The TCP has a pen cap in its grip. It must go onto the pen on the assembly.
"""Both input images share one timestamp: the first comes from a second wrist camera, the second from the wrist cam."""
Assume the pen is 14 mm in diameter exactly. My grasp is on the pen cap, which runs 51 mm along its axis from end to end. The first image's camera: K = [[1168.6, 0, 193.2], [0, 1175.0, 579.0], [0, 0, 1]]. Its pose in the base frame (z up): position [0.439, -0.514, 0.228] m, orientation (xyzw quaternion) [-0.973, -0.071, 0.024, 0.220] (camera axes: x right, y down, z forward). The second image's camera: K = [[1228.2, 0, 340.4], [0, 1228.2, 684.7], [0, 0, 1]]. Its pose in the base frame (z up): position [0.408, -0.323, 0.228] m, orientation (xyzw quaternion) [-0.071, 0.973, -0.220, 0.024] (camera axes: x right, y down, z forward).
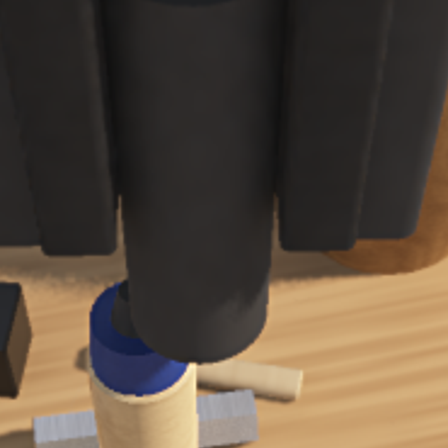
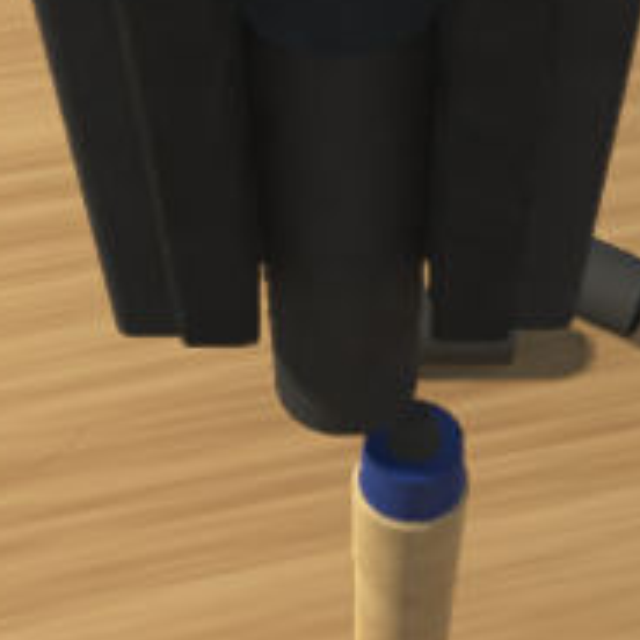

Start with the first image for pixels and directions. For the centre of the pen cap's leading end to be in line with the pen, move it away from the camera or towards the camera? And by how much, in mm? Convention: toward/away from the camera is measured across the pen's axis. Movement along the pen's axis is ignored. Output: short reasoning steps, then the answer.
The first image: lower end at (199, 309), pen at (134, 289)
The second image: lower end at (346, 380), pen at (416, 412)
Let g be the gap along the axis, d the offset away from the first image's camera, and s the offset to the right in the first image
s ≈ 8.2 mm
In the first image it looks -3.1 mm out along the axis: 0.64 g + 0.77 d - 0.03 s = -3.1
In the second image it looks 3.3 mm out along the axis: 0.62 g - 0.78 d - 0.1 s = 3.3
Solving: g = 1.0 mm, d = -4.5 mm
So: Away, 4.5 mm
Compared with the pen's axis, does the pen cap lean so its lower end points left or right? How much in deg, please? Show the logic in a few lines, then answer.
Lower end at (199, 309)
30 mm back along its center line: (196, 123)
If it were straight, that would be at (196, 123)
The difference has a component of 0.0 px left
At about 9.65 px/mm, that's 0.0 / 9.65 = 0.0 mm
Its top leans asin(0.0 / 30) = 0° that way
So: 0°
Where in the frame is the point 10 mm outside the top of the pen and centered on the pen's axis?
(129, 235)
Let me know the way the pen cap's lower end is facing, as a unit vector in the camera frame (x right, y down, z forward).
[0.02, 0.43, 0.90]
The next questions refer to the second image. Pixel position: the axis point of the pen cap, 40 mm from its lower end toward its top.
(341, 97)
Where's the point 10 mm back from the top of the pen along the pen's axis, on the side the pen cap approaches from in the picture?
(419, 356)
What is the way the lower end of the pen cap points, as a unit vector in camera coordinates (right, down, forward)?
[0.02, 0.43, 0.90]
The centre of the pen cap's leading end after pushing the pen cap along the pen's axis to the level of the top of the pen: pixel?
(346, 386)
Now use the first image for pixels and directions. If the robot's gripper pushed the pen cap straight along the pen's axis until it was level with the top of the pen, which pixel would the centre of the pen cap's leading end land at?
(199, 314)
